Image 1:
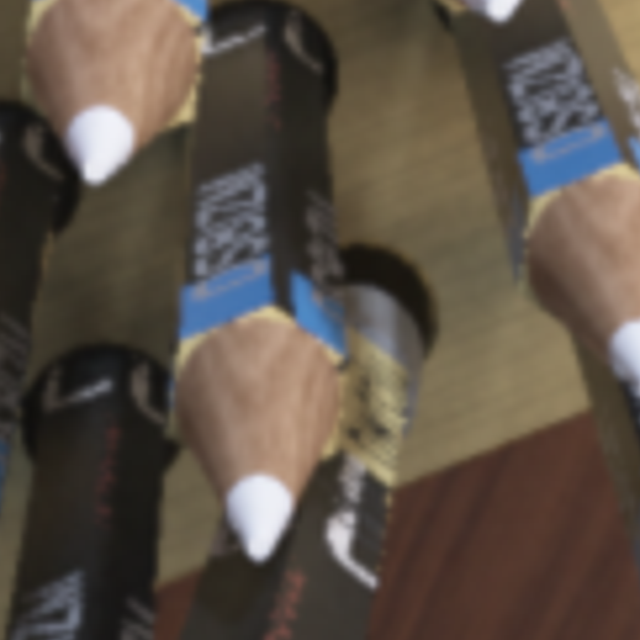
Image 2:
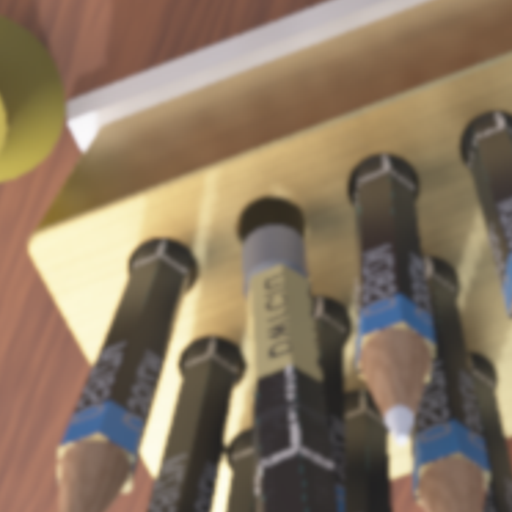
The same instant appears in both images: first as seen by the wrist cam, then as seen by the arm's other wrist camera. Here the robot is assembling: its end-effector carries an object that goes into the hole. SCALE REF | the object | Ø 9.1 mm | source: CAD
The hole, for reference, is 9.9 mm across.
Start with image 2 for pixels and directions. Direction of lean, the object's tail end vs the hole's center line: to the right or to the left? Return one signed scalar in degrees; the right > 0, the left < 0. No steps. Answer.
7
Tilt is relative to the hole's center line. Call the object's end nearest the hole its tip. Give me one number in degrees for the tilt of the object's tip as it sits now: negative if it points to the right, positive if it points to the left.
+7°
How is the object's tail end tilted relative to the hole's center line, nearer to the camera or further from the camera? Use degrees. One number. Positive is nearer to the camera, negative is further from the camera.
-7
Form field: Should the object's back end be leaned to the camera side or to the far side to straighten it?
The back end should be leaned 7° to the camera side.
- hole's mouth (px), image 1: (356, 319)
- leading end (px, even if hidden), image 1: (351, 353)
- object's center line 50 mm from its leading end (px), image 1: (281, 626)
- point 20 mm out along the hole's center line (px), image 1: (369, 444)
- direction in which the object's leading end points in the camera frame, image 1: [0.01, -0.02, 1.00]
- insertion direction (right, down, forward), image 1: [-0.09, -0.15, 0.98]
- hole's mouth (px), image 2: (272, 228)
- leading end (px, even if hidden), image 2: (274, 249)
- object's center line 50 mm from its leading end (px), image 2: (294, 487)
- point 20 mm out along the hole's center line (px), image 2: (263, 286)
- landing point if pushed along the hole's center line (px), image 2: (276, 231)
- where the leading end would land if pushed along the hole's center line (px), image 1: (347, 314)
